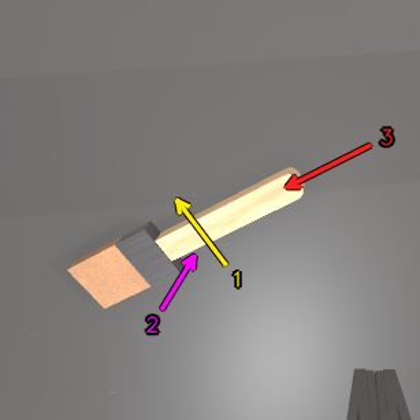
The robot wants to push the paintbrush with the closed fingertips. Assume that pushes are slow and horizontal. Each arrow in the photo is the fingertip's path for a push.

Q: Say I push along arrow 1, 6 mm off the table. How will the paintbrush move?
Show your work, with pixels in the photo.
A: The push goes from (225, 264) to (177, 200).
In the photo, it goes mostly up.
The center of mass is at (169, 245).
The push's line passes right of the center of mass.
Pushing up, right of the center of mass, turns it counterclockwise.
Answer: It slides, and turns counterclockwise by about 25° (seen from above).
